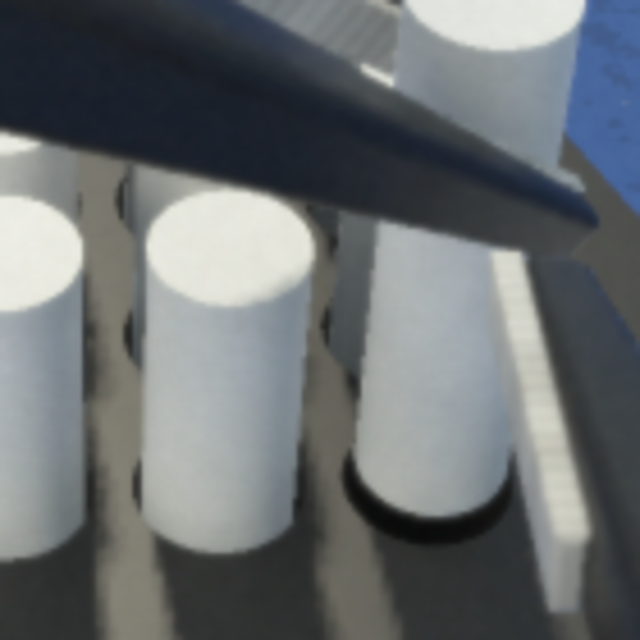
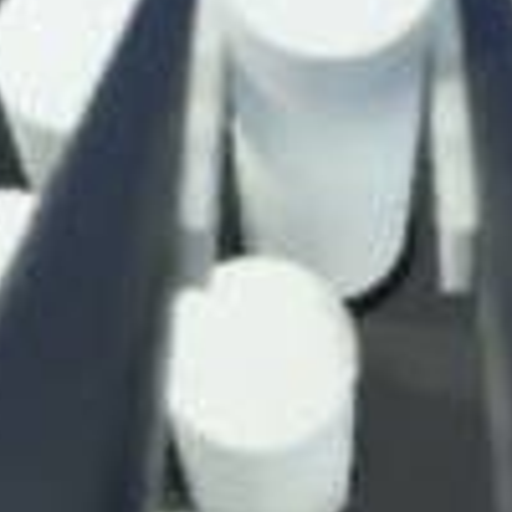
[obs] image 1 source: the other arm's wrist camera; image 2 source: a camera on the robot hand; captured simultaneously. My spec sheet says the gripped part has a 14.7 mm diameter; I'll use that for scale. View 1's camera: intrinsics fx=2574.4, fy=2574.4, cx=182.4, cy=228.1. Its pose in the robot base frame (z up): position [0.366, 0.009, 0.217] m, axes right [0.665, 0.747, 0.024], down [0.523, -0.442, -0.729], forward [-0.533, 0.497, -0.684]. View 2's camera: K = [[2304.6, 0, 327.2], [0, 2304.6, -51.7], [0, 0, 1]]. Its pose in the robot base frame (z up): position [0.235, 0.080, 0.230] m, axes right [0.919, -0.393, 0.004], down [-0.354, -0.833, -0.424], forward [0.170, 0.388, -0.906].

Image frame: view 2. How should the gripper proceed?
It's lined up and straight, so push it straight in.
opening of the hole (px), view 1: [427, 479]
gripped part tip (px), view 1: [430, 463]
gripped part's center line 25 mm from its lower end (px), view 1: [455, 279]
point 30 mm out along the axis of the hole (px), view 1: [457, 256]
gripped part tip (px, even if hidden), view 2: [323, 224]
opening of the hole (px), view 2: [327, 234]
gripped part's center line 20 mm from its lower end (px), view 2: [325, 148]
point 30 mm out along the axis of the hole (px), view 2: [328, 115]
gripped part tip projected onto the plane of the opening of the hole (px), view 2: [323, 231]
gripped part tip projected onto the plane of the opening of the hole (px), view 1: [428, 476]
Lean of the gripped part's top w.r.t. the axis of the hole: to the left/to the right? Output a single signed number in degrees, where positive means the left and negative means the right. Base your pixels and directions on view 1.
0.0
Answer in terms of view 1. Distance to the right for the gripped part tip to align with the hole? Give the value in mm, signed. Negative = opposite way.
-0.1
